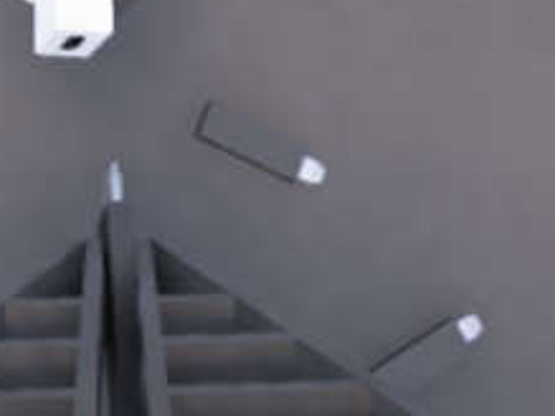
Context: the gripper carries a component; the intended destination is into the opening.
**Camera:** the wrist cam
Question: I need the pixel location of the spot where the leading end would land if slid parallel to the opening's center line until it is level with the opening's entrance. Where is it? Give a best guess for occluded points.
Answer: (108, 53)

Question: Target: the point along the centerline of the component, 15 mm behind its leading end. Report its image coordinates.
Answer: (118, 293)

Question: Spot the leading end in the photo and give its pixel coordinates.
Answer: (110, 169)

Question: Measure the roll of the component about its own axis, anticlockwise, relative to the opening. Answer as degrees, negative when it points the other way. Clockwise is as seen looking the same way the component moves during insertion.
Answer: 7

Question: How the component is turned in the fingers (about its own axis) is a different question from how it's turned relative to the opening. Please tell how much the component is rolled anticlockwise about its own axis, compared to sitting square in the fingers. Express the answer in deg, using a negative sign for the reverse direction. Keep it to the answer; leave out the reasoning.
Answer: -10

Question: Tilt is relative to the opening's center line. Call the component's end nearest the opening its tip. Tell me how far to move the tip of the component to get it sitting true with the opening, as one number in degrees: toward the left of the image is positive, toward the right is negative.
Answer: -2°

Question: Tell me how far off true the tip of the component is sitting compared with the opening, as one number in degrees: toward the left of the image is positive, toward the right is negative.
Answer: 2°

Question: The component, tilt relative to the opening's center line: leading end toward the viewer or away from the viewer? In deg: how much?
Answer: 11 degrees away

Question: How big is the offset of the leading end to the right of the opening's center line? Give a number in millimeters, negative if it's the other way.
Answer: 4

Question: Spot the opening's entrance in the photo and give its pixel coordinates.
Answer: (72, 43)

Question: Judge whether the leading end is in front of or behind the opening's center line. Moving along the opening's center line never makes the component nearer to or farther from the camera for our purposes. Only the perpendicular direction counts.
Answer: Behind

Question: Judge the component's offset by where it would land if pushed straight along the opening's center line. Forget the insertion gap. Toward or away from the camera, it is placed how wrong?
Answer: Too far away from the camera

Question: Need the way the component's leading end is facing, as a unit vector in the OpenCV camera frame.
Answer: [-0.07, -0.89, 0.46]
